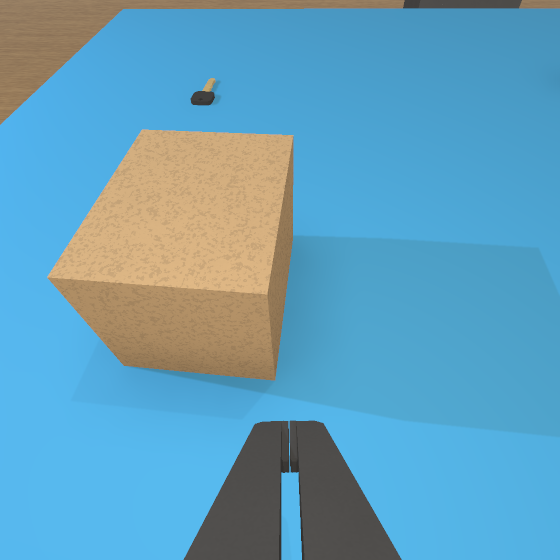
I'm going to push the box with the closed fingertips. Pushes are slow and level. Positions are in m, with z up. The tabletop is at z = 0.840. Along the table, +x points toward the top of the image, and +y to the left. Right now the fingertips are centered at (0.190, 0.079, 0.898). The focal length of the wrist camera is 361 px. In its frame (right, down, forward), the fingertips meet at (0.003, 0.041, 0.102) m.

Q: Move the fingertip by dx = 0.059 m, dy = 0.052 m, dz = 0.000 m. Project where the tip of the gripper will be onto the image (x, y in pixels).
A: (152, 269)

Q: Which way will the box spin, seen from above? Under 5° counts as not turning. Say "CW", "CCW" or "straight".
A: CW

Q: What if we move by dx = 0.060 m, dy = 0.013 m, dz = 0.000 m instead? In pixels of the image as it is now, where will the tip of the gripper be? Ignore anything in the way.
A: (253, 264)

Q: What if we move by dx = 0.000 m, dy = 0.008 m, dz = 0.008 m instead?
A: (257, 418)
